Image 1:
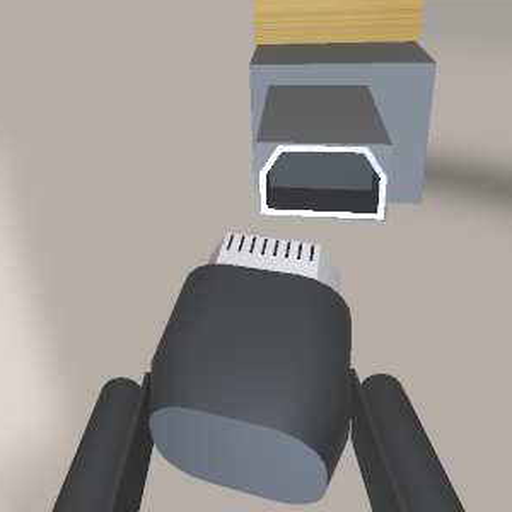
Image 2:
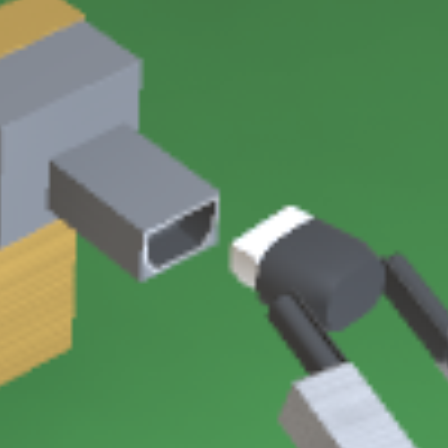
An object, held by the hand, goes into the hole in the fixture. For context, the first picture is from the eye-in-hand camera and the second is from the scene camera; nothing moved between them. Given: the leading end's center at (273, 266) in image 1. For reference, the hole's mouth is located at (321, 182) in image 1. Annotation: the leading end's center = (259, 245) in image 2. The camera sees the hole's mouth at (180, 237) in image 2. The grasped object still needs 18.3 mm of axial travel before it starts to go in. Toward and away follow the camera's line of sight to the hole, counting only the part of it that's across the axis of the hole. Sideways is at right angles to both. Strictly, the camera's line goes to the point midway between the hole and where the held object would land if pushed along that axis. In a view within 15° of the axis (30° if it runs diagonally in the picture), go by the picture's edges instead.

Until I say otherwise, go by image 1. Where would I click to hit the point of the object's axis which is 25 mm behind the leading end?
(241, 423)
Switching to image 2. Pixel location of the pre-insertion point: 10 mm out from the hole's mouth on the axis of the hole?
(208, 258)
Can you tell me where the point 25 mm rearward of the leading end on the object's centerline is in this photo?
(343, 288)
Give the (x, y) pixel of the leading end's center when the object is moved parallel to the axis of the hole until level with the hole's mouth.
(207, 206)
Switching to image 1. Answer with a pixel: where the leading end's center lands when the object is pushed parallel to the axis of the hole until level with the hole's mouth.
(279, 205)
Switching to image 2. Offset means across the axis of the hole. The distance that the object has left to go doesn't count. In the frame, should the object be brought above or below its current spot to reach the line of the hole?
Below
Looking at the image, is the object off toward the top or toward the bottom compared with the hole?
It's off toward the top of the image.
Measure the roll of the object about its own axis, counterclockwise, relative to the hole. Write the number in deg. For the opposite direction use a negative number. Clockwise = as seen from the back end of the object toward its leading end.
0
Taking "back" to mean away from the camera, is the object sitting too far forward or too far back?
too far back
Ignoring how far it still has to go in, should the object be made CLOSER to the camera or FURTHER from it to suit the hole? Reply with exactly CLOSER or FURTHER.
CLOSER
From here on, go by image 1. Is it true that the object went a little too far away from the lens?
Yes
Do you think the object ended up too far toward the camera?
No
